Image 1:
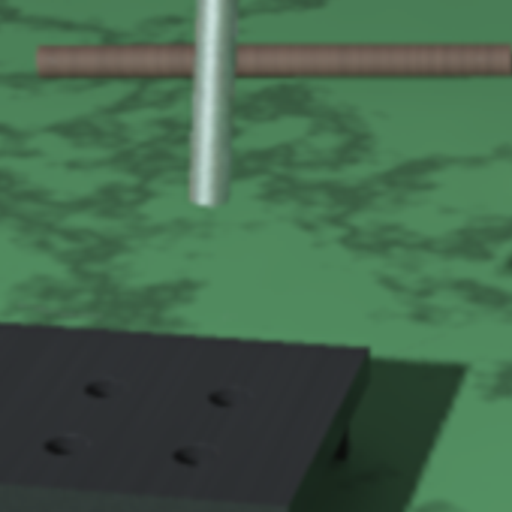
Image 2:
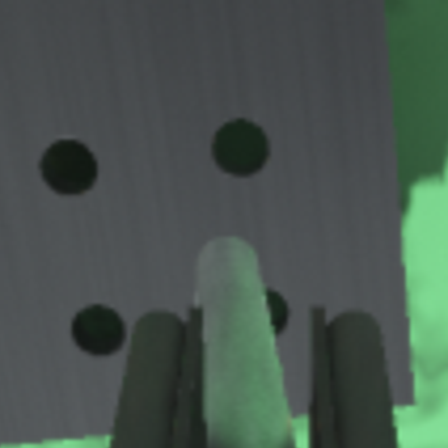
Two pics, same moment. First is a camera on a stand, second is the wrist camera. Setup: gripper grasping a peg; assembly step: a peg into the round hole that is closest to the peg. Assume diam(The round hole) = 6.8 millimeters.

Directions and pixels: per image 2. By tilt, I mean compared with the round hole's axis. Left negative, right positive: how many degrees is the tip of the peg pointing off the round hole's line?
-5°

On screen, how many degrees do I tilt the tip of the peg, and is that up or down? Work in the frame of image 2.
4°, up

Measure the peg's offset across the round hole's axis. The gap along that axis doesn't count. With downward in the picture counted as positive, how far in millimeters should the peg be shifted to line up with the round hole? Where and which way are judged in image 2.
-3.5 mm

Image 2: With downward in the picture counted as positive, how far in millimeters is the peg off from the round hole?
+3.5 mm
